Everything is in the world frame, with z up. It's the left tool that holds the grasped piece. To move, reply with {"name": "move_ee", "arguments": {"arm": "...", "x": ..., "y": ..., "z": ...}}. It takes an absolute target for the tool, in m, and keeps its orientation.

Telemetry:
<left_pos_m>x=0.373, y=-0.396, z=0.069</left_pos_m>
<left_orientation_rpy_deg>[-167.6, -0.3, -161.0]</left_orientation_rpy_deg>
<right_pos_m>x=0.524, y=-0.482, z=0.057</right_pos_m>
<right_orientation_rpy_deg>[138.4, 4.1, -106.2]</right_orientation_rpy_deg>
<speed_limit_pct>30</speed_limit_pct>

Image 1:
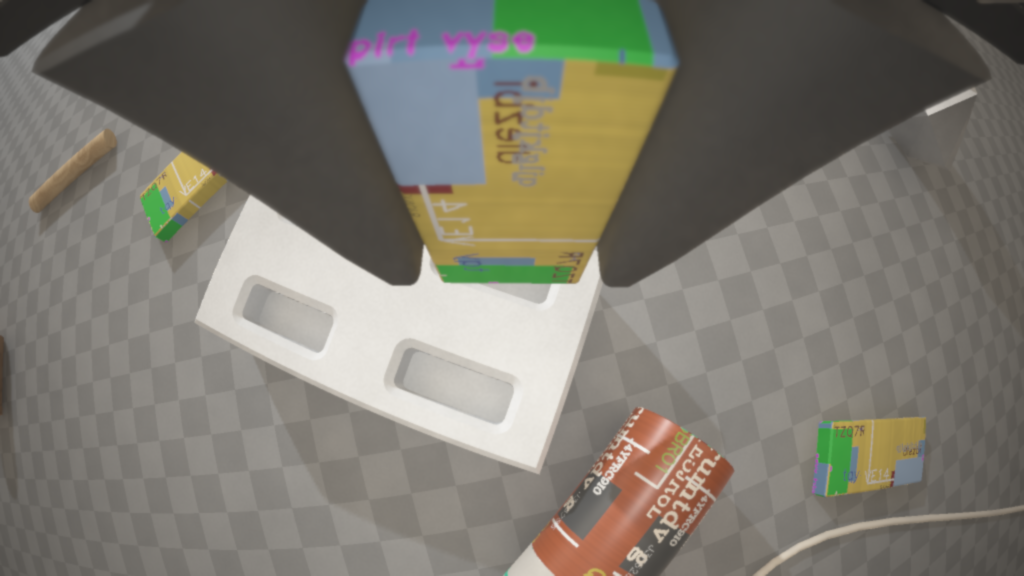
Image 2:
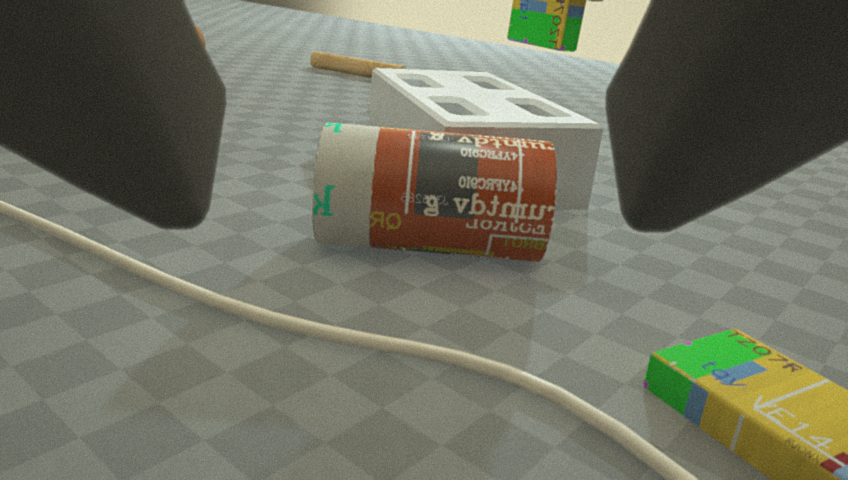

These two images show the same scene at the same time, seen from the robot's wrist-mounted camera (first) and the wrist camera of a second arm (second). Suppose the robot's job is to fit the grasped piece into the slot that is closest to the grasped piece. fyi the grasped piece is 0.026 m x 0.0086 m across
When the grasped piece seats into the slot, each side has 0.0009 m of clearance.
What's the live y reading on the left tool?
-0.396 m
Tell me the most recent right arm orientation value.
[138.4, 4.1, -106.2]
